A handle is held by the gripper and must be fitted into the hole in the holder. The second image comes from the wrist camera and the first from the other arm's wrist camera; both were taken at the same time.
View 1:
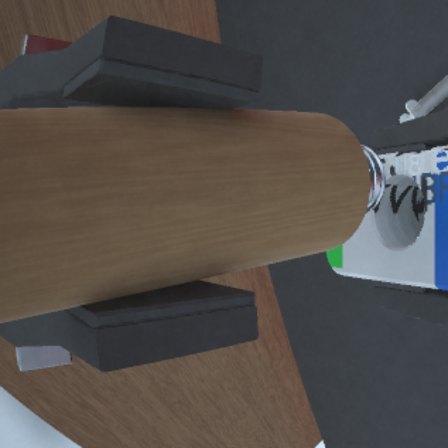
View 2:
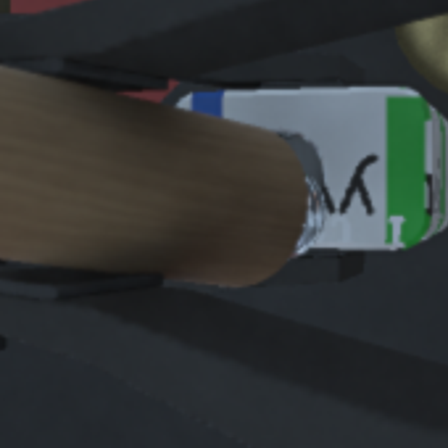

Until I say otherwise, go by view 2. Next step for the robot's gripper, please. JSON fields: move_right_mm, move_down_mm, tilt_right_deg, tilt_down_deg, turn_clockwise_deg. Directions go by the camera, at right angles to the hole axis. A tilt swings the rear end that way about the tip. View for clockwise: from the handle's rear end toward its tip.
{"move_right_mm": -3.9, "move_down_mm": -6.9, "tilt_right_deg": 18, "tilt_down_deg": 7, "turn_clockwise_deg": 0}

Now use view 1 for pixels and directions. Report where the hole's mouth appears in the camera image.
(396, 211)

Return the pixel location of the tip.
(356, 179)

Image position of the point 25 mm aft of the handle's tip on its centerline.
(277, 185)

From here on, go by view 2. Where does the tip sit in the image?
(289, 214)

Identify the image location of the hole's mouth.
(280, 175)

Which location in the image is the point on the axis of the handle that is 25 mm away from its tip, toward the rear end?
(202, 199)

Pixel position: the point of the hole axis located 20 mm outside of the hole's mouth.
(248, 174)

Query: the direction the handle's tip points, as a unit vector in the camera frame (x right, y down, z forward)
[0.71, 0.14, 0.69]

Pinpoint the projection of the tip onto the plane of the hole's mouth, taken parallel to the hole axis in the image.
(300, 213)

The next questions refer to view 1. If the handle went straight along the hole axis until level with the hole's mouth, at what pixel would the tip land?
(384, 181)

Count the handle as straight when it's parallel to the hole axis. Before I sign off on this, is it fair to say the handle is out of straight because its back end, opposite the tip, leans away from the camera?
No
